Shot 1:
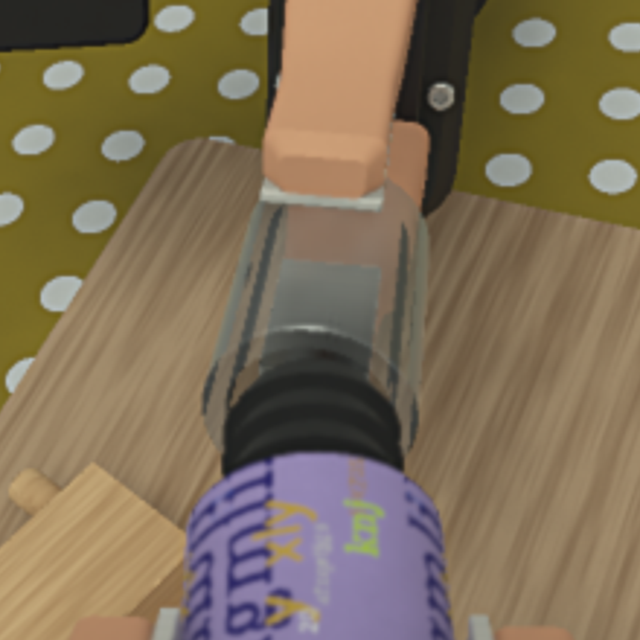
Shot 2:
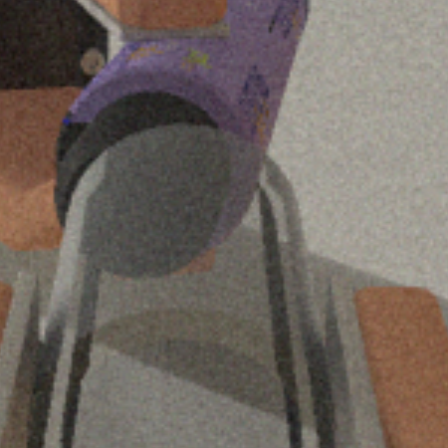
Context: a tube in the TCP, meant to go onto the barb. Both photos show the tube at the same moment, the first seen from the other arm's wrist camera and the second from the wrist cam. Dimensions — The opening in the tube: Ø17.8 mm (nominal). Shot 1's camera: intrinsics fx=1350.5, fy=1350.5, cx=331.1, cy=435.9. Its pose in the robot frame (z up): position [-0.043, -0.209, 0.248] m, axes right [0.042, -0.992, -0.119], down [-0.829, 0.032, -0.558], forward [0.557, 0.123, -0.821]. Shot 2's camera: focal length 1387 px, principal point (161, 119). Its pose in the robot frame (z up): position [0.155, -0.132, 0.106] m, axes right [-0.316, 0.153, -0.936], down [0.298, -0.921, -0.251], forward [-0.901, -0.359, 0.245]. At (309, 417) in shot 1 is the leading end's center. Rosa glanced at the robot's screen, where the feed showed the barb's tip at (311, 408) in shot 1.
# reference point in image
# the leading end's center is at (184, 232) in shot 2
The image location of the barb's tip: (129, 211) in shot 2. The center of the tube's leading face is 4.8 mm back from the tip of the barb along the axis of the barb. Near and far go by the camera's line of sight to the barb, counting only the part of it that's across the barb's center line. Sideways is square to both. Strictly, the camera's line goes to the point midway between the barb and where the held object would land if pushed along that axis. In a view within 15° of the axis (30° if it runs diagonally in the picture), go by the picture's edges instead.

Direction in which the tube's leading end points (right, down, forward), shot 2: [0.02, -0.37, 0.93]
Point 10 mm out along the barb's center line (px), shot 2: (110, 245)
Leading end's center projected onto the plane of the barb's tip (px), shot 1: (310, 451)
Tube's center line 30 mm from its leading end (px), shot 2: (181, 407)
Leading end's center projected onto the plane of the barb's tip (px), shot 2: (190, 216)
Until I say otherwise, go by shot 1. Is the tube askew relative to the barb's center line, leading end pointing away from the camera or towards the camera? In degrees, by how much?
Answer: Towards, 8.0°
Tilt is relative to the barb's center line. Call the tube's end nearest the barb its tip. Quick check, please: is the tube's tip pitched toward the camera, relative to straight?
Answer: Yes
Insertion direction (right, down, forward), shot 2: [0.15, -0.25, 0.96]
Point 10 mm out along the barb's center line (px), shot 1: (309, 339)
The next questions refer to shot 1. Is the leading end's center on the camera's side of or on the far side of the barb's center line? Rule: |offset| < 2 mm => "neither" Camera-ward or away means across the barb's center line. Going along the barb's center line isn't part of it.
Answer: Far side
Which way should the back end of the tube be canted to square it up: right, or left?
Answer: It should be canted left.
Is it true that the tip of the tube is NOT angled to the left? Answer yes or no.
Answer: no
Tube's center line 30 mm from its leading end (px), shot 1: (334, 266)
